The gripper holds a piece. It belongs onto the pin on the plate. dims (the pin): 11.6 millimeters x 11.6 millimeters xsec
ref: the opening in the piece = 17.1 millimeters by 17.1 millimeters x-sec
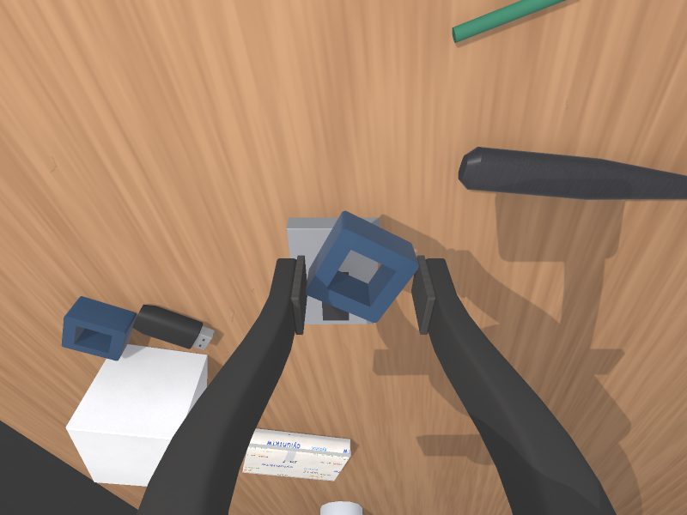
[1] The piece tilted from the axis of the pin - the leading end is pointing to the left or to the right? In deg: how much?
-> 0°
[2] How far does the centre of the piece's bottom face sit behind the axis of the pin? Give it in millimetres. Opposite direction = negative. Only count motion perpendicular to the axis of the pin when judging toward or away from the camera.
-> -33
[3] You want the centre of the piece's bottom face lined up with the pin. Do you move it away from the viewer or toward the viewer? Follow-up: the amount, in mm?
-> 33 mm away
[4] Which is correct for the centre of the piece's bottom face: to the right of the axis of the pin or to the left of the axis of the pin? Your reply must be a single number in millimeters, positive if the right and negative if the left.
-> 10
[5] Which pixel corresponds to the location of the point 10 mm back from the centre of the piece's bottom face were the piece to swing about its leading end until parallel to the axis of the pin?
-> (360, 276)
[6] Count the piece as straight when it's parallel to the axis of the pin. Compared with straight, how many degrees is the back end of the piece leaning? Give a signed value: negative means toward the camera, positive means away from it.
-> -8°
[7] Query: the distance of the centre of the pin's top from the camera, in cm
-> 15.7 cm
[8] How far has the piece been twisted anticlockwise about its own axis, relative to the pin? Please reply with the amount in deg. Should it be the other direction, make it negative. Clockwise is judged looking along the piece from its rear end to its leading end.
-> -28
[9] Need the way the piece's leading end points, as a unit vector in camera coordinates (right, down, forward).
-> [0.00, -0.52, 0.85]
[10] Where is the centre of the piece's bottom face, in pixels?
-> (359, 257)
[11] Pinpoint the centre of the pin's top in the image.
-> (335, 311)
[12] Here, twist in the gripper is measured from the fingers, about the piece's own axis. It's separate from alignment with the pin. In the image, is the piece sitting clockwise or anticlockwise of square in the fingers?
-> clockwise
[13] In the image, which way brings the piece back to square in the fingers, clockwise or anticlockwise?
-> anticlockwise
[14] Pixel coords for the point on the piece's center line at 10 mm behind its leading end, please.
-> (360, 273)
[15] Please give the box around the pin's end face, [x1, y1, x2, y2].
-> [321, 302, 349, 320]
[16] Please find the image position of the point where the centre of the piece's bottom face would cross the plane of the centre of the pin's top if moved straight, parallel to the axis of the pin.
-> (359, 251)
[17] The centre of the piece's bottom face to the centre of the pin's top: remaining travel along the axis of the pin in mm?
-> 4 mm
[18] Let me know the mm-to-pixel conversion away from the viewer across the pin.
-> 1.6
